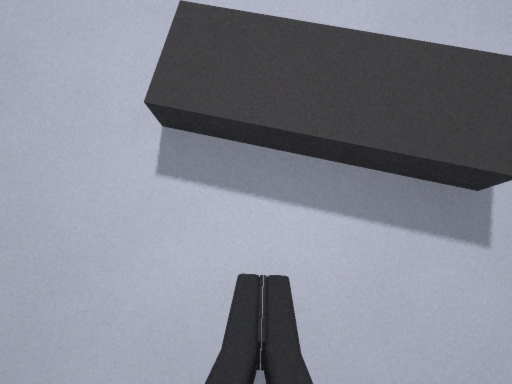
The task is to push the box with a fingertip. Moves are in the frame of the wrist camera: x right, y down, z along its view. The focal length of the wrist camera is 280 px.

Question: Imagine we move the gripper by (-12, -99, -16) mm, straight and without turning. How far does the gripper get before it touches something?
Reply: All the way

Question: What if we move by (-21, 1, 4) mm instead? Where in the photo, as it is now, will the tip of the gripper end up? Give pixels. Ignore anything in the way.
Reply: (211, 288)
